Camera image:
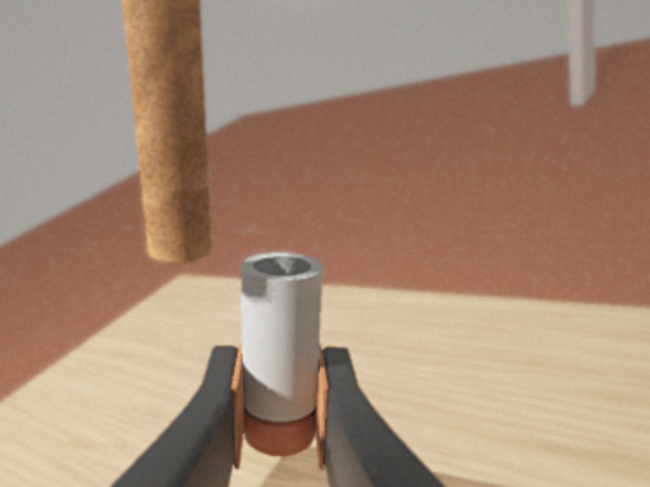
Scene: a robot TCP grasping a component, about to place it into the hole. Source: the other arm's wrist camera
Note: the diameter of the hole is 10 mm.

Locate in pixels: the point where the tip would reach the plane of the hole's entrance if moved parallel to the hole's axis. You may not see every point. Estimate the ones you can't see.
(182,278)
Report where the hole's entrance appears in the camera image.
(282,265)
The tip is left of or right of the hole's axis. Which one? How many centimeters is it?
1.6 cm left
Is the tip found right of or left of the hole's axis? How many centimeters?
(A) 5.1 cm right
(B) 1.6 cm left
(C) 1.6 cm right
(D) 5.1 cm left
B
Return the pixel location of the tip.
(180,254)
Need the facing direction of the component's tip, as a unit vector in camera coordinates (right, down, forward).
[-0.02, 0.87, 0.49]
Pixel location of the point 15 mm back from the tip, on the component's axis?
(173,152)
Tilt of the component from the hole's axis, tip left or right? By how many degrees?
0°
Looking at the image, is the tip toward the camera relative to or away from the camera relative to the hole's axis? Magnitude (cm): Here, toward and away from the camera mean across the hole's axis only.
0.6 cm toward
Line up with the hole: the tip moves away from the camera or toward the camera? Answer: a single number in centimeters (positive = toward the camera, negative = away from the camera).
-0.6
